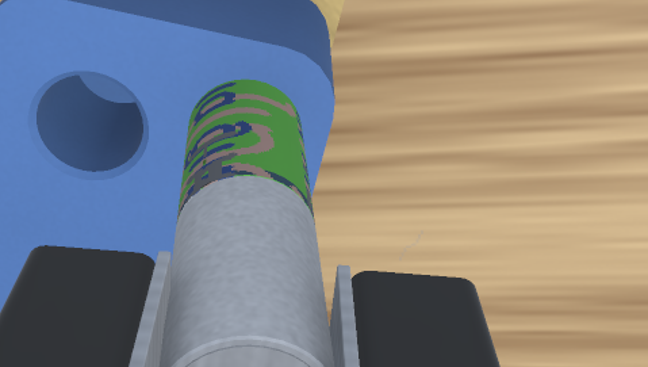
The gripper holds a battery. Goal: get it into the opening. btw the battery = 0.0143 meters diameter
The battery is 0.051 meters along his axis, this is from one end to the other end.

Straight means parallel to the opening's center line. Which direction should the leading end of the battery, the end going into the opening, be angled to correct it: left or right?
right

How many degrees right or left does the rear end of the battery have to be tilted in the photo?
3.1° left.

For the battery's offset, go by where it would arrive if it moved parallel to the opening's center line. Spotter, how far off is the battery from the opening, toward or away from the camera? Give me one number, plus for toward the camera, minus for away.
+10.4 mm

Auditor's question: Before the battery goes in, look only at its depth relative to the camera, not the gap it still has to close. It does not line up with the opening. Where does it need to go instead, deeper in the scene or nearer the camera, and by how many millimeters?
Deeper in the scene, 10.4 mm

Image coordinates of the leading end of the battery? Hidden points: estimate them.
(245, 130)

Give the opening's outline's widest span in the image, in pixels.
110 px

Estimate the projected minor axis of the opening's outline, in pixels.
94 px

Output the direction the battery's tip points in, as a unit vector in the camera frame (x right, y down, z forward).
[-0.03, -0.47, 0.88]

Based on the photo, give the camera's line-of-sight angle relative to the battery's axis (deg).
25.7 deg

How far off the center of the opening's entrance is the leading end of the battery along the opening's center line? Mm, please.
8.0 mm

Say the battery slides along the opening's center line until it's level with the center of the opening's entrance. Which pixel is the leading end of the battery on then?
(248, 104)

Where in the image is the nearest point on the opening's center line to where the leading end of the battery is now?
(75, 154)

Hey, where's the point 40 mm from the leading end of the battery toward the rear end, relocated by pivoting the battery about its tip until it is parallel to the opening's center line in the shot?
(220, 330)
